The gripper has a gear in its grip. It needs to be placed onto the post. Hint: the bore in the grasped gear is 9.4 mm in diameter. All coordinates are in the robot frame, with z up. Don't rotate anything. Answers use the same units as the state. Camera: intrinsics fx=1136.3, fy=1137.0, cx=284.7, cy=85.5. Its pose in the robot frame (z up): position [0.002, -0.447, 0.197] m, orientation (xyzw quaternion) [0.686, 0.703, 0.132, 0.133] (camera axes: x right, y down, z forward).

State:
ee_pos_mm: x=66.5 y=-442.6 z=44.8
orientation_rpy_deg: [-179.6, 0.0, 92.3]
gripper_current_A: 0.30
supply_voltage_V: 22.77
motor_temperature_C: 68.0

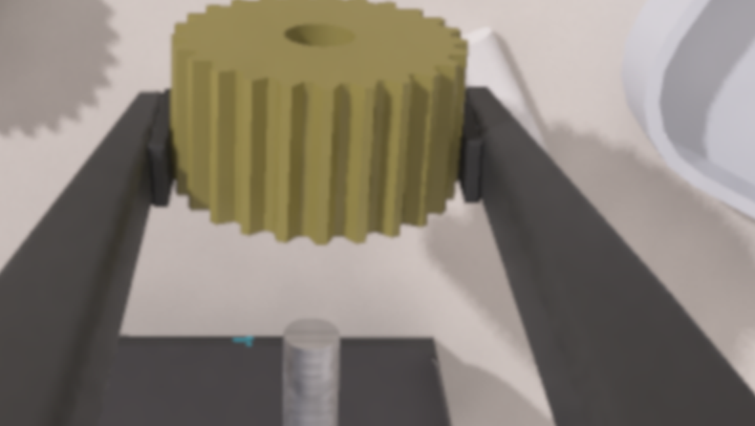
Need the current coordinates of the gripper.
x=66.5 y=-442.6 z=44.8
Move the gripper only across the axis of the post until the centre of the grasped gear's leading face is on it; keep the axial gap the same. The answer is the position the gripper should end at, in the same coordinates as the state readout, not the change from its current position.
x=66.5 y=-442.7 z=50.0
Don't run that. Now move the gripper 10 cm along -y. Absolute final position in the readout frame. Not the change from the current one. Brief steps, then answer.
Now at x=66.5 y=-442.6 z=44.8
Move by x=0.0 y=-100.0 z=0.0
x: 66.5 + 0.0 = 66.5
y: -442.6 - 100.0 = -542.6
z: 44.8 + 0.0 = 44.8
So: x=66.5 y=-542.6 z=44.8
